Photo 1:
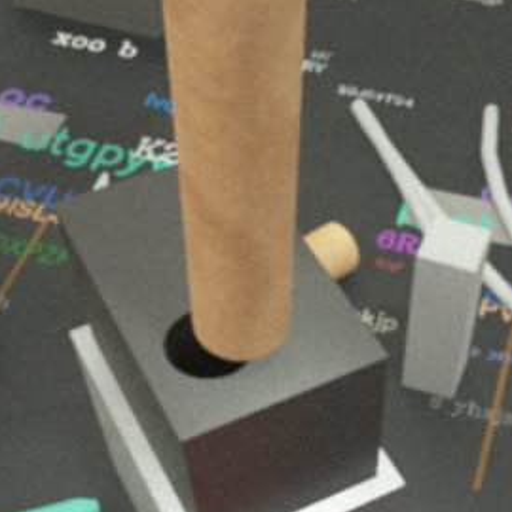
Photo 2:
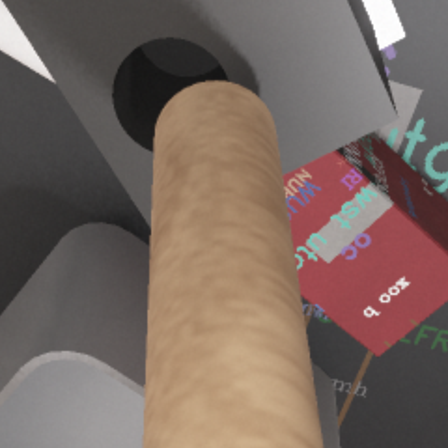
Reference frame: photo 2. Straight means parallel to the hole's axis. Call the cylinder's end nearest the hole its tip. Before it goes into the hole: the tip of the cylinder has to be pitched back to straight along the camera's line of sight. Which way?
Away from the lens
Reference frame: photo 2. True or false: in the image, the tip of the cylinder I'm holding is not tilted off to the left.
False
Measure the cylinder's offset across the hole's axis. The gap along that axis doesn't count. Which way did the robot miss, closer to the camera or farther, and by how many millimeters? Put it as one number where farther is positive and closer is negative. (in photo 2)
+1.3 mm
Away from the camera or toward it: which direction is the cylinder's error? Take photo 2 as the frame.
Away from the camera.
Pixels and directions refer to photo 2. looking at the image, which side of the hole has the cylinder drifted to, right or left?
right
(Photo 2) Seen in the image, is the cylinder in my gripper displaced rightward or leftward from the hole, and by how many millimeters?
Rightward, 7.4 mm
